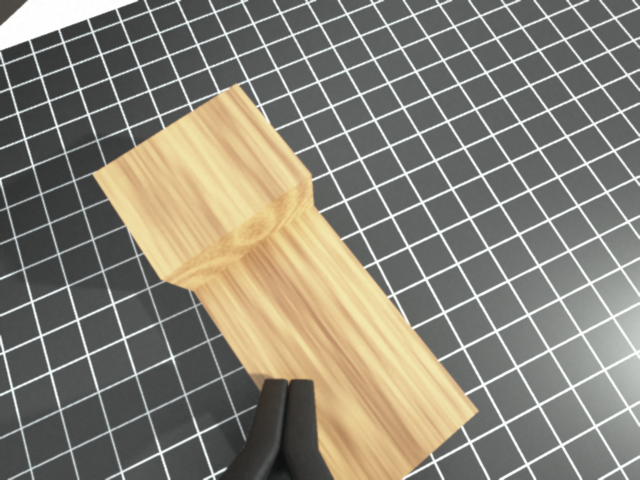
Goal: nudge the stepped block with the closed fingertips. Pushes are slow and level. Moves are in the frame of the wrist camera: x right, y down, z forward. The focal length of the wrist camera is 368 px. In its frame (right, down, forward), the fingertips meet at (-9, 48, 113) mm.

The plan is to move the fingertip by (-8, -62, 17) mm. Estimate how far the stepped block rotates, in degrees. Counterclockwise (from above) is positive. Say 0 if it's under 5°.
0

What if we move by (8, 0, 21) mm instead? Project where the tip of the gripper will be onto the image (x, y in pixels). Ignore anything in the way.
(315, 371)

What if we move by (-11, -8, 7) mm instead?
(257, 361)

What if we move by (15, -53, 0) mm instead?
(338, 224)
